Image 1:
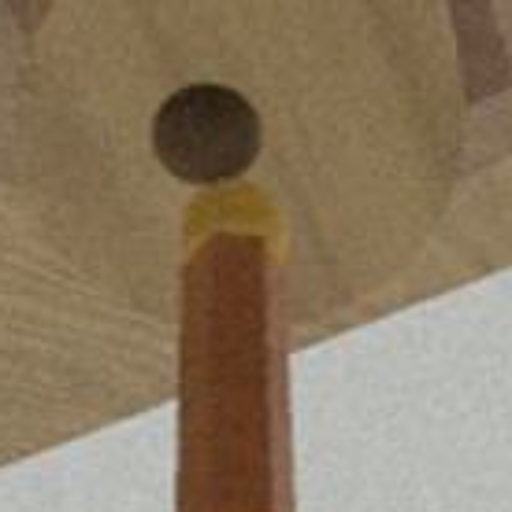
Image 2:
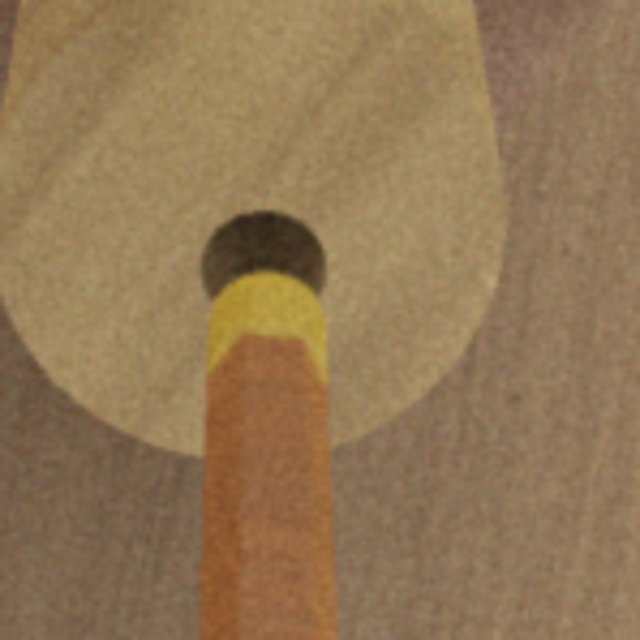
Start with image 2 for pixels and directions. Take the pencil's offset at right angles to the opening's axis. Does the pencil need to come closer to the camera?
No.
